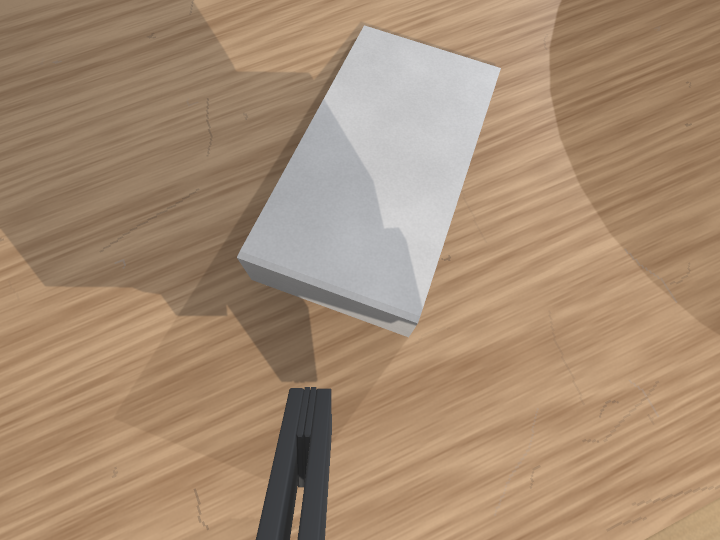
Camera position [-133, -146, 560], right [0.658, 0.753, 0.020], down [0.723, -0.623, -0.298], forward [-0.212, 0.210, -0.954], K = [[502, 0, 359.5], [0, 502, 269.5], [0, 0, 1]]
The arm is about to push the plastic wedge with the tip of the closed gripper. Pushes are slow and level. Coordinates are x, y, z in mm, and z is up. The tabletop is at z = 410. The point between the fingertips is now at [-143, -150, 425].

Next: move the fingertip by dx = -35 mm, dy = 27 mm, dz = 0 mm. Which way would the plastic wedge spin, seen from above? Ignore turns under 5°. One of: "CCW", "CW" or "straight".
CW

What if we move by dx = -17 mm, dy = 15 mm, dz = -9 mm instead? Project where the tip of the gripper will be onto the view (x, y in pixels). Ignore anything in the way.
[314, 329]
